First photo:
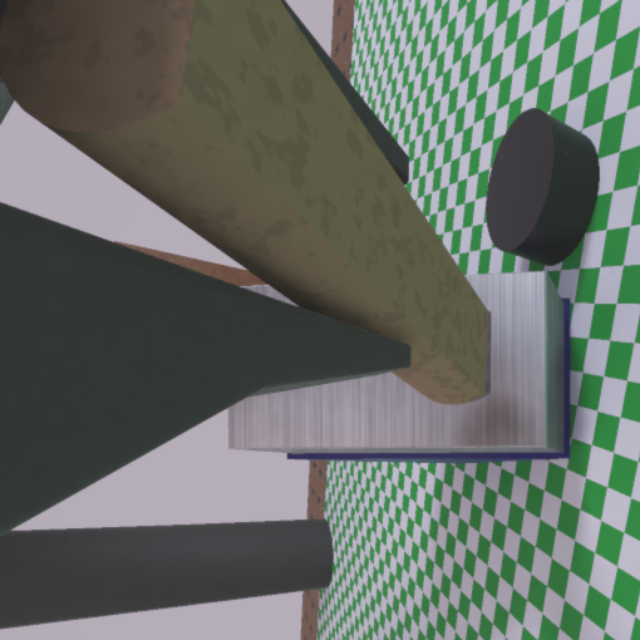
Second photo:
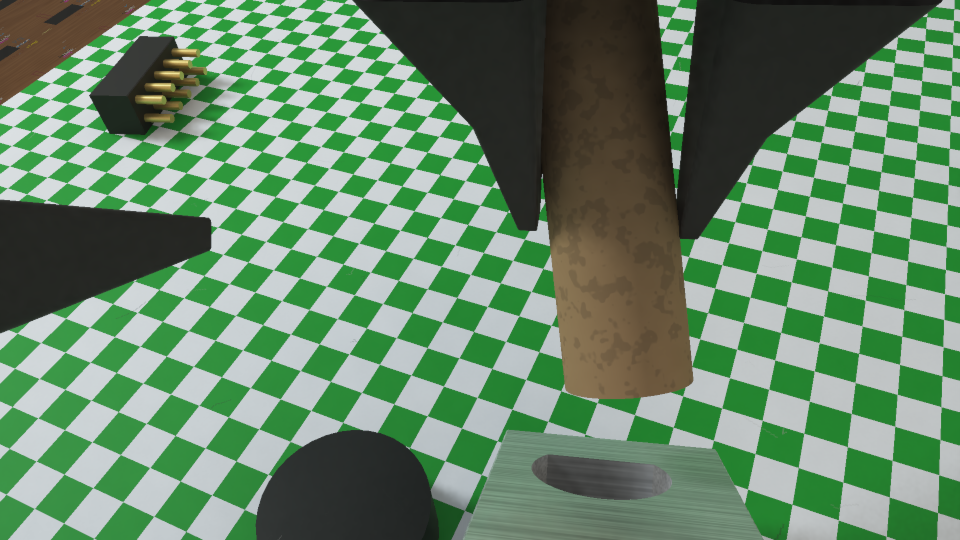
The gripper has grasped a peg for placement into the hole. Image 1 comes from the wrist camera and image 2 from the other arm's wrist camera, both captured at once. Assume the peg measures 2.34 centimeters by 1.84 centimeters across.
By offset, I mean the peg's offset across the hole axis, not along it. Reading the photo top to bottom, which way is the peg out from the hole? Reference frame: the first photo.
Toward the bottom
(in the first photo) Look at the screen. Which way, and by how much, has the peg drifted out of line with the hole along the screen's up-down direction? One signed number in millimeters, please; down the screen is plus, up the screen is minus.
+4.1 mm
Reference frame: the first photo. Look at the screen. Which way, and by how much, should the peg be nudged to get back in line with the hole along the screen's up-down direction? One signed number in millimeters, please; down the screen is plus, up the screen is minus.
-4.1 mm
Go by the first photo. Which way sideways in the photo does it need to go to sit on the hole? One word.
left
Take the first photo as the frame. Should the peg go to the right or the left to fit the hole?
It should go to the left.
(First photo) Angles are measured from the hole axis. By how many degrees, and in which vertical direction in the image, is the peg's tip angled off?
9° down
